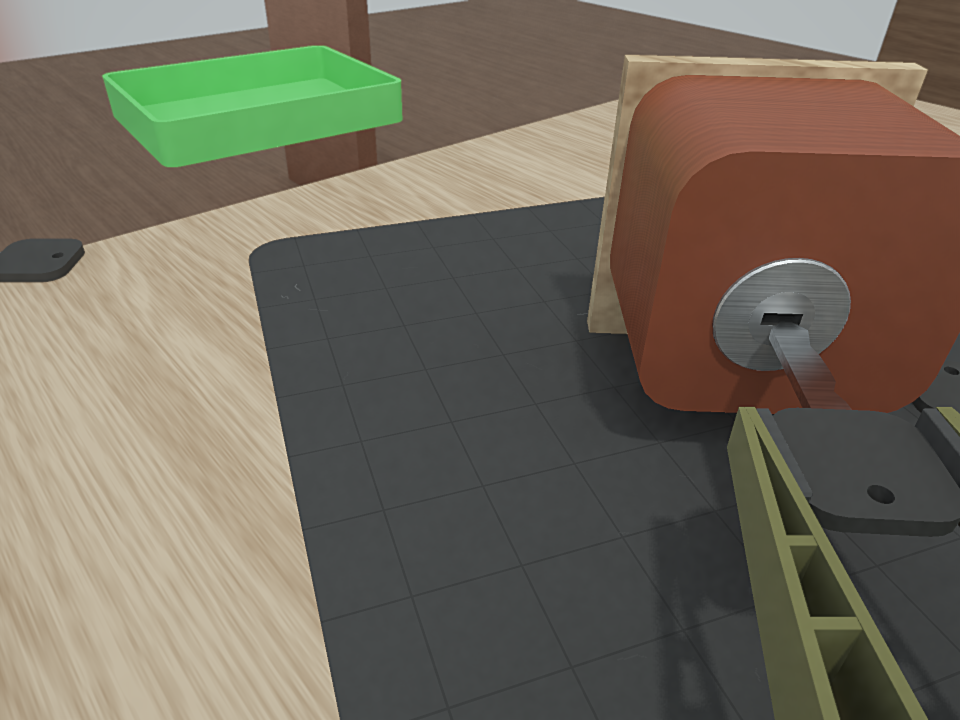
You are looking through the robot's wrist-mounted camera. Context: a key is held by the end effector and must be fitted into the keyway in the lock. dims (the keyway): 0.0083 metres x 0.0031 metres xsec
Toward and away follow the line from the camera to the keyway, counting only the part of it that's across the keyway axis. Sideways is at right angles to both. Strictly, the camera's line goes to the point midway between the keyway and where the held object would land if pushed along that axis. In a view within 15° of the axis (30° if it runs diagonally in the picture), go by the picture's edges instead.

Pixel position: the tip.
(784, 326)
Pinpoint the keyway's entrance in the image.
(781, 319)
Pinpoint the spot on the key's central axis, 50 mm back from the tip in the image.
(876, 500)
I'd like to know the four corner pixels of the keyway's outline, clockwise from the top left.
(763, 312), (803, 313), (798, 326), (760, 324)
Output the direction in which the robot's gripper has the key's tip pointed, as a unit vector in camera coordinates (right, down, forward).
[0.07, -0.59, 0.80]
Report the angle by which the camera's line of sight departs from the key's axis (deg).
37.9°
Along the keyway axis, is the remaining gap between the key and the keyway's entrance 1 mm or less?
Yes
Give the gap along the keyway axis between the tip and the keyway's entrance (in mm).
0.2 mm
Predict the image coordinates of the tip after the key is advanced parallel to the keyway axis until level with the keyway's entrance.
(784, 325)
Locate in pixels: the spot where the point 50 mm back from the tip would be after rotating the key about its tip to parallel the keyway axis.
(888, 501)
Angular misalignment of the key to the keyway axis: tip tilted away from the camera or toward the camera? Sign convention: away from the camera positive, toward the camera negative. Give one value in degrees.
1.4
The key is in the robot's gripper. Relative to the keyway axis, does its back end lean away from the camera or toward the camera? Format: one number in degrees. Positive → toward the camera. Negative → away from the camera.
1.4
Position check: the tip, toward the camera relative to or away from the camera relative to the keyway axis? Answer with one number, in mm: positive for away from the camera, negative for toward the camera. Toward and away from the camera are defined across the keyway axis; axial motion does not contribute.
1.9
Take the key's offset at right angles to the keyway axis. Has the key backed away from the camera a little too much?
Yes
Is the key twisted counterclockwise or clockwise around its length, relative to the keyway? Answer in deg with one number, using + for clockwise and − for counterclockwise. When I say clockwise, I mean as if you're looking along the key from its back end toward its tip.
-1.2
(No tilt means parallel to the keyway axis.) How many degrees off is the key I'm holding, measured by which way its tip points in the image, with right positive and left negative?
1.7°
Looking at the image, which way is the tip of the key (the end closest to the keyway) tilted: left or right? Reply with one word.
right
